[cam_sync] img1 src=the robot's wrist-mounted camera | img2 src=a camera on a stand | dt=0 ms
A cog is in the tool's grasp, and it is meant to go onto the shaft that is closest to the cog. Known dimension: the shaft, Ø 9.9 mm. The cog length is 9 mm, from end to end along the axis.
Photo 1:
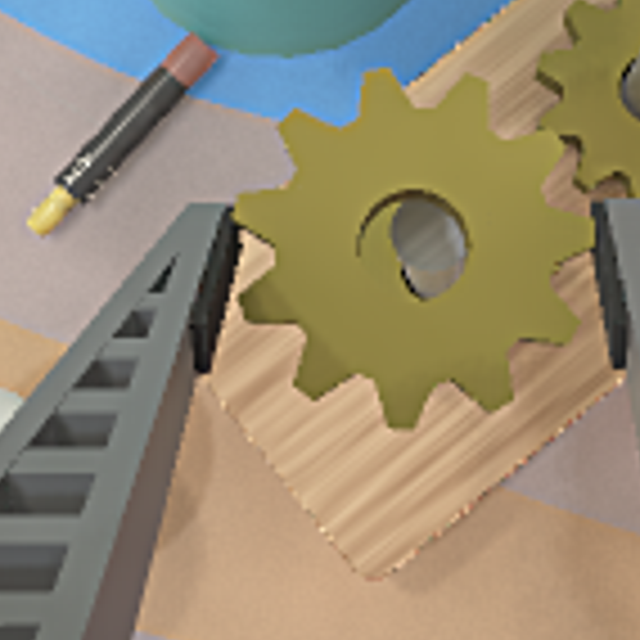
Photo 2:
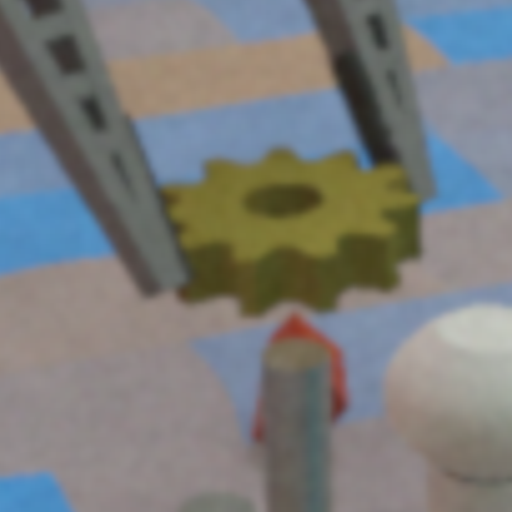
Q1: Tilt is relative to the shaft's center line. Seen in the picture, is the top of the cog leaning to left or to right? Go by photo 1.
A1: right
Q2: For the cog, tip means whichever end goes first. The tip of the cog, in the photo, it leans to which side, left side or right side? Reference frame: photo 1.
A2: left
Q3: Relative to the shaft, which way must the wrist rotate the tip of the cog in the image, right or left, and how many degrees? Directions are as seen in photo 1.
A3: Right, 3 degrees
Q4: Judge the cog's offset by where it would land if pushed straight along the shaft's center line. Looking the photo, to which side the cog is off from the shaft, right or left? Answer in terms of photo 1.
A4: Left
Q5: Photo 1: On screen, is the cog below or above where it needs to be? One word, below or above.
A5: below
